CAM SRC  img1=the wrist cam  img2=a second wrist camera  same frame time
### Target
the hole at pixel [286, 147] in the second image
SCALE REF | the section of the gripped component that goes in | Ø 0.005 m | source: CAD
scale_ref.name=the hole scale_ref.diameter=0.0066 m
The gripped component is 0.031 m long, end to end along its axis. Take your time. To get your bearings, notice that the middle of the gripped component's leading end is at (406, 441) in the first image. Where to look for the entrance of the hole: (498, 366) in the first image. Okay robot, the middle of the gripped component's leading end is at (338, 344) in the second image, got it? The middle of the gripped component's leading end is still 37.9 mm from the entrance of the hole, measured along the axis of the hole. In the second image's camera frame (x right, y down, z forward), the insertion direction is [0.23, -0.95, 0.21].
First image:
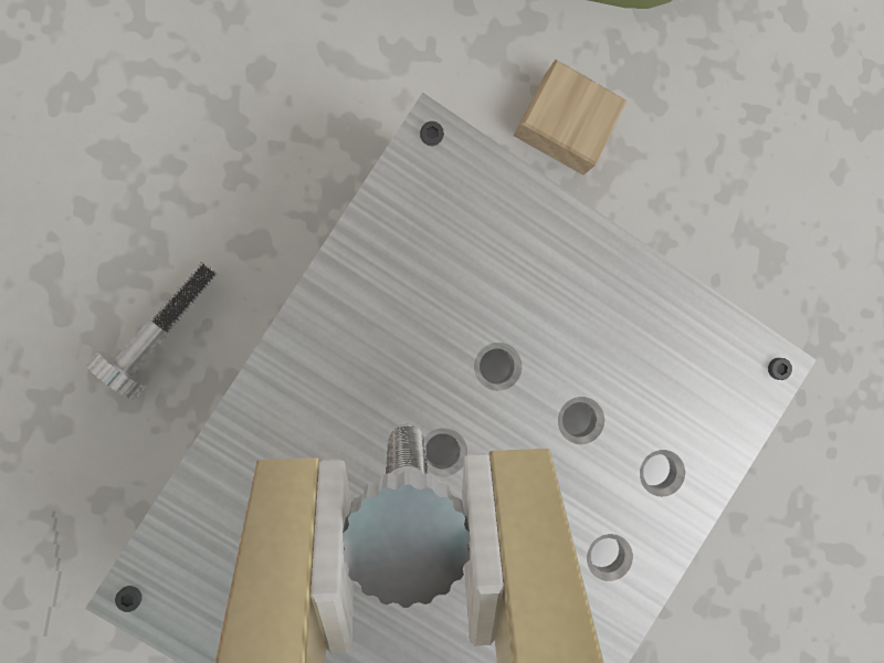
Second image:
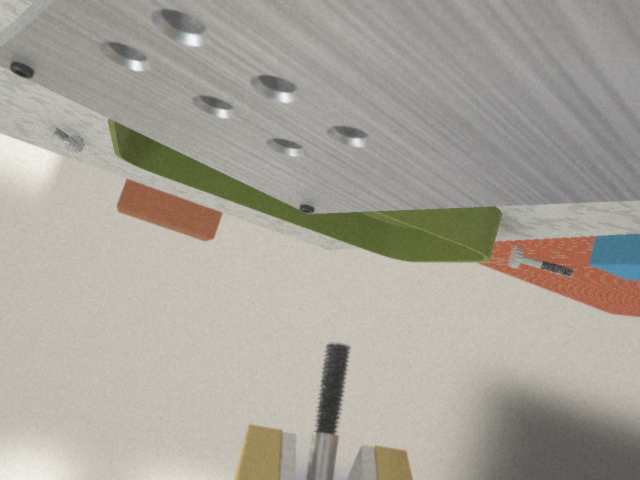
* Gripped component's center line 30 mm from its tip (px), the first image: (406, 540)
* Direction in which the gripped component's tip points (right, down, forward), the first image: [-0.05, -0.16, 0.99]
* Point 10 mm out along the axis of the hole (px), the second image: (275, 191)
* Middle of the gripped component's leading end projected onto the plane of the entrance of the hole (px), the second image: (379, 162)
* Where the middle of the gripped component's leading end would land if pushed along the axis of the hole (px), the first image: (396, 408)
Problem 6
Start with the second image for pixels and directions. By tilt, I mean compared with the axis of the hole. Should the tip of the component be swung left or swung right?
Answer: It should be swung right.
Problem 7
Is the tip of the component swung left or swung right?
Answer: It's swung left.
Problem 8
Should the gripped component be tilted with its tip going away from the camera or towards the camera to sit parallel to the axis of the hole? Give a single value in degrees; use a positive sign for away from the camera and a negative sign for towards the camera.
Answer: -8
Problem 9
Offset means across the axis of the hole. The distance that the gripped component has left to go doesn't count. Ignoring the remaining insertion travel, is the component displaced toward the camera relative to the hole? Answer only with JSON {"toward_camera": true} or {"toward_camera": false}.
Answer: {"toward_camera": true}
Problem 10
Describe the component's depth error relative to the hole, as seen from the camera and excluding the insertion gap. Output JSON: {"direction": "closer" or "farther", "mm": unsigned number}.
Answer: {"direction": "closer", "mm": 5}
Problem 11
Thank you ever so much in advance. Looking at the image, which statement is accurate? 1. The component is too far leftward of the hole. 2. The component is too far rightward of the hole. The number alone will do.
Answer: 2
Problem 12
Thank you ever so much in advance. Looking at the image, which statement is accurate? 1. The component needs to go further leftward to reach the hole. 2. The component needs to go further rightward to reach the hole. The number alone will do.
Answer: 1
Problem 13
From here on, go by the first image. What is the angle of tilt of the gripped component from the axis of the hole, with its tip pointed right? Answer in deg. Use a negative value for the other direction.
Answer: +3
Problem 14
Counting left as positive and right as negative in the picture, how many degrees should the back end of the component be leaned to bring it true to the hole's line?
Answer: -3°
